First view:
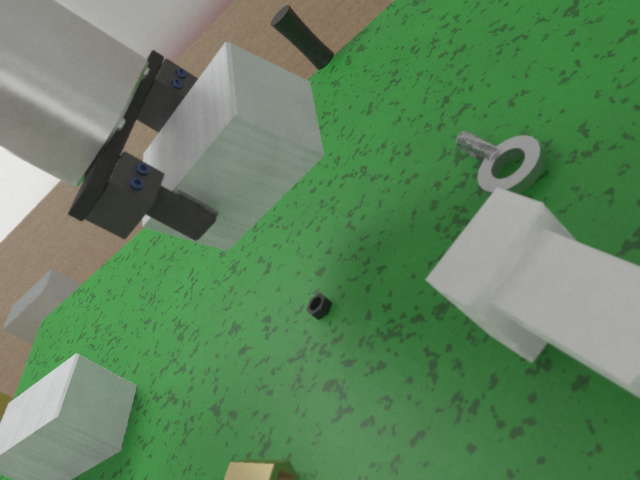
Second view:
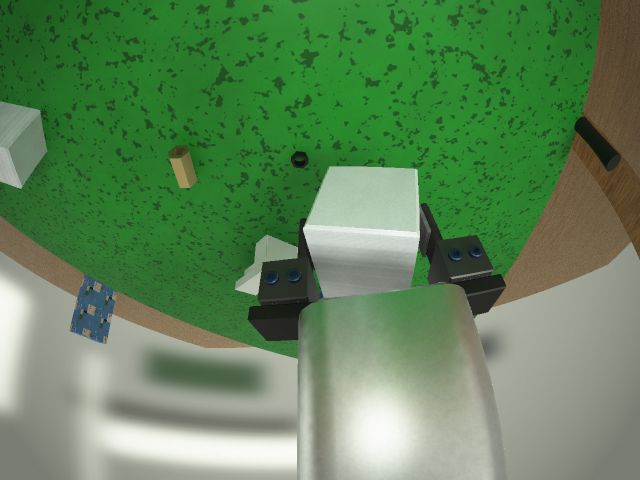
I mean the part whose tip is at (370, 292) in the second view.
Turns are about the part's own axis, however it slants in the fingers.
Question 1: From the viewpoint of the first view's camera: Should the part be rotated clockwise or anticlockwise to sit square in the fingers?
Clockwise
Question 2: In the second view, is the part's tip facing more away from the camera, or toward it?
Away
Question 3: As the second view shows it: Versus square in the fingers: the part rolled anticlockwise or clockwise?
Clockwise
